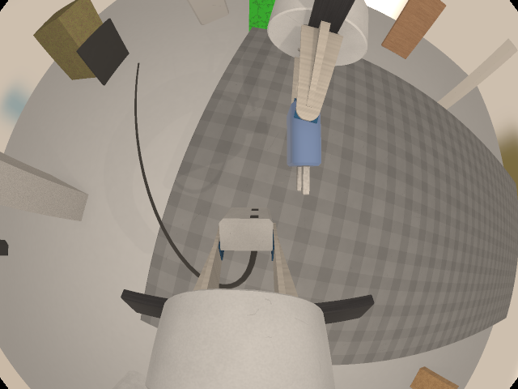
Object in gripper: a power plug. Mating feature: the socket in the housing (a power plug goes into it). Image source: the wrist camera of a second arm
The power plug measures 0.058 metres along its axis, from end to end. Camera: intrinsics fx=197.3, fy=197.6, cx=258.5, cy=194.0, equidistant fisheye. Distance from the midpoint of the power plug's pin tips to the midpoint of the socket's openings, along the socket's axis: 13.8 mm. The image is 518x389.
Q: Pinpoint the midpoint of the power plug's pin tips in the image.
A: [302, 192]
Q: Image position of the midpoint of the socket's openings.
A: [254, 212]
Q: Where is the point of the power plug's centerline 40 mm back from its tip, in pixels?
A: [302, 133]
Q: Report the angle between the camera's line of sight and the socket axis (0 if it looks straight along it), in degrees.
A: 78°
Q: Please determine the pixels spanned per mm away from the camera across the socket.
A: 0.4
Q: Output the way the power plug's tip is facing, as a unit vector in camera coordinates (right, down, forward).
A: [0.00, 0.99, 0.12]
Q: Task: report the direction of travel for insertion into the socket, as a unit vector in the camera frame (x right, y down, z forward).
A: [0.00, 0.99, 0.12]
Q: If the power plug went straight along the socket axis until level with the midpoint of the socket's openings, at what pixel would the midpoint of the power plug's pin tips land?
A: [301, 212]
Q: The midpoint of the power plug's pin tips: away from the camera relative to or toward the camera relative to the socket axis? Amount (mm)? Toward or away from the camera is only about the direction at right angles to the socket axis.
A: Can't tell exactly from this view: somewhere between 5 mm toward and 7 mm away. A closer look or another angle would help.
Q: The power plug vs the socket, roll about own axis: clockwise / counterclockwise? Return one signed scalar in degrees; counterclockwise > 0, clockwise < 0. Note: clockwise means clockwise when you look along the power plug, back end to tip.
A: -2
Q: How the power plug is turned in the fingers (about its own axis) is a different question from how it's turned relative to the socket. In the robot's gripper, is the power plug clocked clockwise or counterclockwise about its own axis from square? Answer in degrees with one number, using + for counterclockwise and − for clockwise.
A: 2
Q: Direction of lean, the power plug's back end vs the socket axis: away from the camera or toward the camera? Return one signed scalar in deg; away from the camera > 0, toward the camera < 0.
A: 0
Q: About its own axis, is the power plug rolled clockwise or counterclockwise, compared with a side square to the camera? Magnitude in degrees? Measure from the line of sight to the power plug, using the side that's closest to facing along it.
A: Counterclockwise, 10°
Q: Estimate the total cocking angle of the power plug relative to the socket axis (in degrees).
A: 0°
